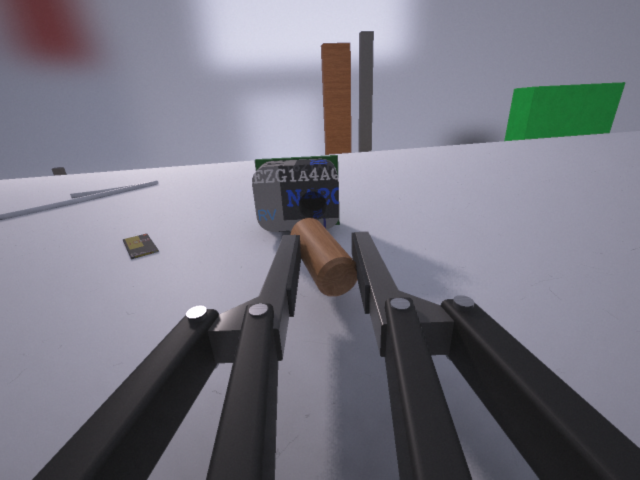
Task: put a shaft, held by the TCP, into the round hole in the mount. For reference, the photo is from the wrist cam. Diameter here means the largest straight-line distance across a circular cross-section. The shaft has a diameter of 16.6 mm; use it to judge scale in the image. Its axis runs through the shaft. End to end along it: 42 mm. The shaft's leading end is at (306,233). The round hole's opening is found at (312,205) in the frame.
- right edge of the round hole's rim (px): (326,206)
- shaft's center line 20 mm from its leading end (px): (319,251)
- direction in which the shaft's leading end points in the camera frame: [-0.32, -0.41, 0.85]
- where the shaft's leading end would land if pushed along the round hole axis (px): (309,206)
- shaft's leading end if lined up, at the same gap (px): (310,231)
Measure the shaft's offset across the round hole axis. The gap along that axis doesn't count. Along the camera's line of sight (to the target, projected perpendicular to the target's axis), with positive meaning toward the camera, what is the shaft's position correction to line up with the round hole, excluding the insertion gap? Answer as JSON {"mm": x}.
{"mm": 1.0}
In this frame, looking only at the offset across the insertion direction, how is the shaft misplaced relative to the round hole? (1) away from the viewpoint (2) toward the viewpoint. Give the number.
1
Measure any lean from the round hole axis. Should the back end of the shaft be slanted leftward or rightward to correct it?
It should be slanted leftward.
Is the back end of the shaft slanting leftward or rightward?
It slants rightward.
